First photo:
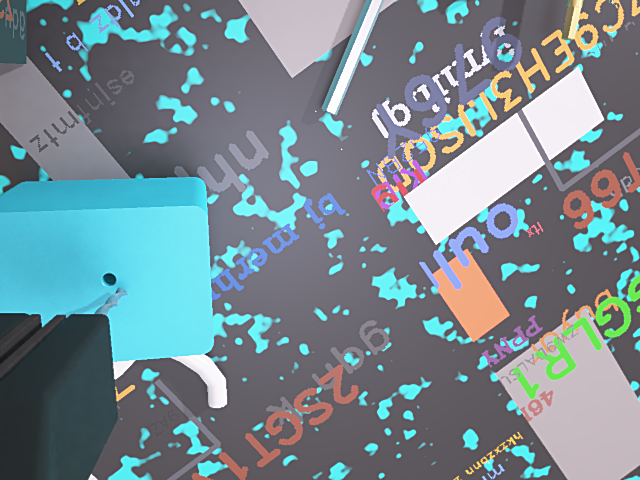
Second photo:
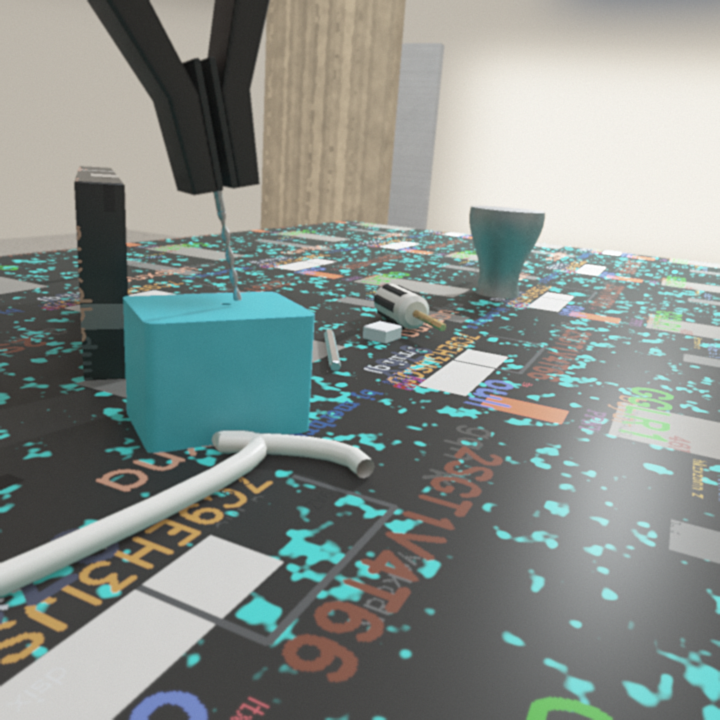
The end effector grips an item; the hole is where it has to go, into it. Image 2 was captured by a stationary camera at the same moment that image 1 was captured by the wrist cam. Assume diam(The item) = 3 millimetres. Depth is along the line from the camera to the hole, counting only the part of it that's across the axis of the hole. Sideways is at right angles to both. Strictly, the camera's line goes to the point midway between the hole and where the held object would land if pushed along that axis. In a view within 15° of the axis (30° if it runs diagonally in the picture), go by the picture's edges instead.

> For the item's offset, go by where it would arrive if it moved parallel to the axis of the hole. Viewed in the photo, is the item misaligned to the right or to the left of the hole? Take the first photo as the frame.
Right
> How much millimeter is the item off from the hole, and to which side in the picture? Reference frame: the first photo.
4 mm to the right
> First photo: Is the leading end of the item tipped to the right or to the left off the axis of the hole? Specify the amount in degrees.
right, 10.7 degrees
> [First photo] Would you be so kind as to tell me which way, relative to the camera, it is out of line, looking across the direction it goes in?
Away from the camera
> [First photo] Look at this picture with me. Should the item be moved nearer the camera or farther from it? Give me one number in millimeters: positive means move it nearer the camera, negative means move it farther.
+1 mm
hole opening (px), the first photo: (108, 279)
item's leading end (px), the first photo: (123, 291)
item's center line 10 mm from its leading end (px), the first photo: (109, 305)
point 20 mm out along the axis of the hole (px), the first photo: (96, 308)
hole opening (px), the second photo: (225, 303)
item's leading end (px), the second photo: (237, 300)
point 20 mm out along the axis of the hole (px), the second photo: (226, 248)
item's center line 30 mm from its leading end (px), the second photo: (222, 217)
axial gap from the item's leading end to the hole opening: 2 mm
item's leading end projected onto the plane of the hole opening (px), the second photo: (237, 305)
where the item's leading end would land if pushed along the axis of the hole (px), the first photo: (123, 288)
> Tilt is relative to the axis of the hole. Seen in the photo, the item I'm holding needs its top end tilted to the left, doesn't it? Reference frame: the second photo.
No
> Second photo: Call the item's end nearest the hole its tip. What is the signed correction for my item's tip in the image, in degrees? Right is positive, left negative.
-11.1°
